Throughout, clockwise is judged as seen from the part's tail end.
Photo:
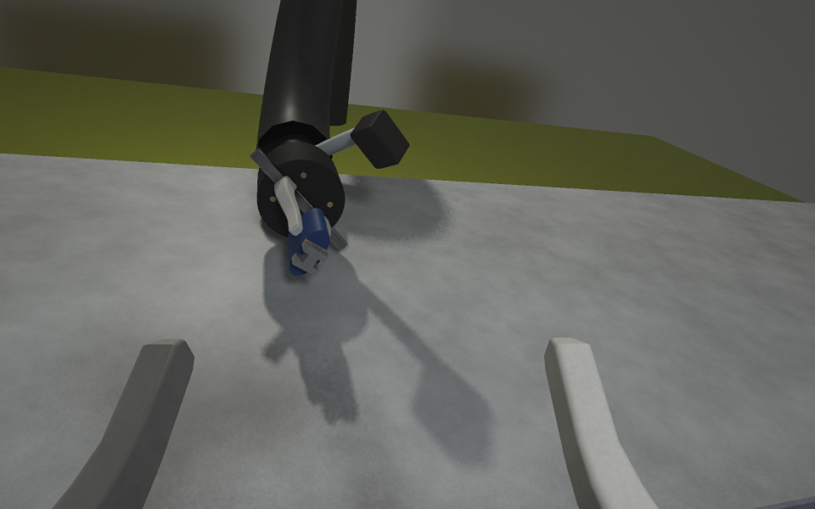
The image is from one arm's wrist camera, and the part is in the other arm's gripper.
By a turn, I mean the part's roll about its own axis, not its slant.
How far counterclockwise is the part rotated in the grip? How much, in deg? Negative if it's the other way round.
-16
